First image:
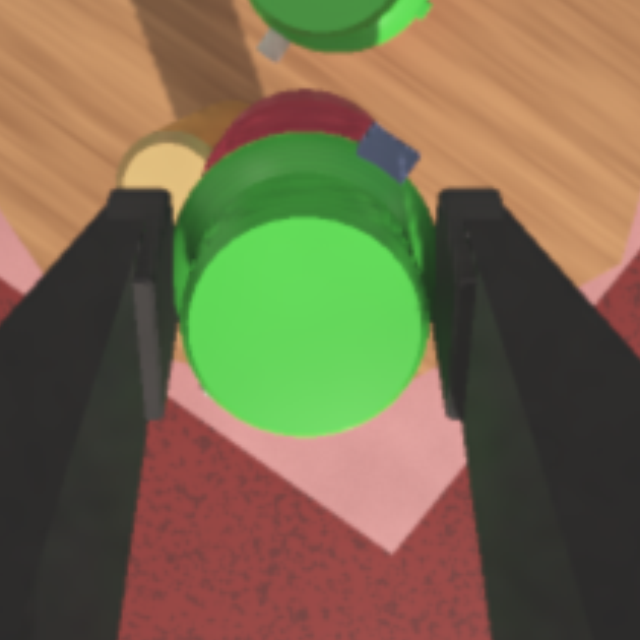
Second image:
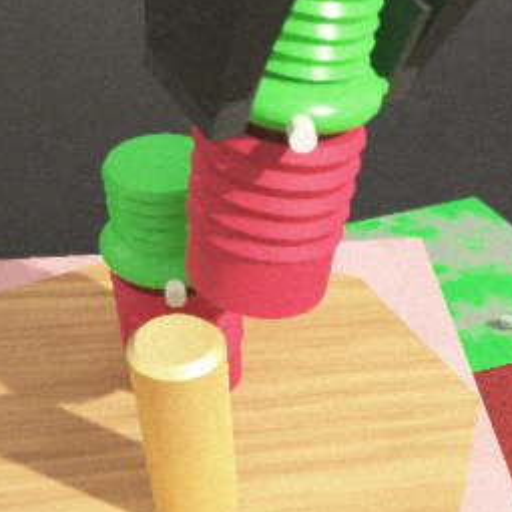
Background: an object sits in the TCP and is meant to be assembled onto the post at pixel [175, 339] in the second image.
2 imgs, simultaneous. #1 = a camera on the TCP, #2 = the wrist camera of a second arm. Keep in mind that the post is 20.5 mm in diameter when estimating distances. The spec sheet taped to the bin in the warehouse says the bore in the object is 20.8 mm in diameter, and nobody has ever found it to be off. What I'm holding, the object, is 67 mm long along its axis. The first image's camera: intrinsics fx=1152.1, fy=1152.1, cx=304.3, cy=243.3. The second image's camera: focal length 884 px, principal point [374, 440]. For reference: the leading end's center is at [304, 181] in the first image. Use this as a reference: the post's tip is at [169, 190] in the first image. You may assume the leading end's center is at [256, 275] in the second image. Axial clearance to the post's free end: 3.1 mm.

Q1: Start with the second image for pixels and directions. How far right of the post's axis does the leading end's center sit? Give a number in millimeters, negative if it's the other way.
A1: +18.2
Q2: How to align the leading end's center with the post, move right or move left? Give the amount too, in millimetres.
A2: 18.2 mm left
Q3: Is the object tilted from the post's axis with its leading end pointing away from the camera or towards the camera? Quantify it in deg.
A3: 1° towards
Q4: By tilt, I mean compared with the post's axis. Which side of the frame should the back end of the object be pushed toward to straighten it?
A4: Left
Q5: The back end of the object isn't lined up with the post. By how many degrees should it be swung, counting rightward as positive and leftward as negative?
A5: -9°
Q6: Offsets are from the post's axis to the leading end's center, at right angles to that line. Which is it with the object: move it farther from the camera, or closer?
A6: Move it closer to the camera, 16.3 mm.
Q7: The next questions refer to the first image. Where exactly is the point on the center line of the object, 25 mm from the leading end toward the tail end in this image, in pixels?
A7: [304, 223]
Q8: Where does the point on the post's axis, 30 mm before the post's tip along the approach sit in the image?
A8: [116, 226]
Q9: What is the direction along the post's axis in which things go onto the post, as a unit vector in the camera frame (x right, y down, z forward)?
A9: [0.14, -0.22, 0.96]
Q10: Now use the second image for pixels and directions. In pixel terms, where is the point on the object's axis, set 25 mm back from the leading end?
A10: [272, 173]
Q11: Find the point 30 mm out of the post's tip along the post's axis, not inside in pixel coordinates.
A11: [159, 215]
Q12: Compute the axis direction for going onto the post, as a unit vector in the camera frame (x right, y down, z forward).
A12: [-0.07, 0.68, 0.73]
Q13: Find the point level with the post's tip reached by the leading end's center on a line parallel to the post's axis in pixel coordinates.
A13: [257, 286]
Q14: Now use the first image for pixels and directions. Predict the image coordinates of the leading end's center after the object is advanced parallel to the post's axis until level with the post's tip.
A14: [307, 178]
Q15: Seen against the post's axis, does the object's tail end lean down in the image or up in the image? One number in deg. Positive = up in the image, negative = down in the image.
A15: -4
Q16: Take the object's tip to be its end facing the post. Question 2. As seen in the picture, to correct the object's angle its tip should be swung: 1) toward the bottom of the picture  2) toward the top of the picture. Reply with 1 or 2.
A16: 1
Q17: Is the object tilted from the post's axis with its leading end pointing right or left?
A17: Left
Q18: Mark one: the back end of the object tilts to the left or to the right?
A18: right
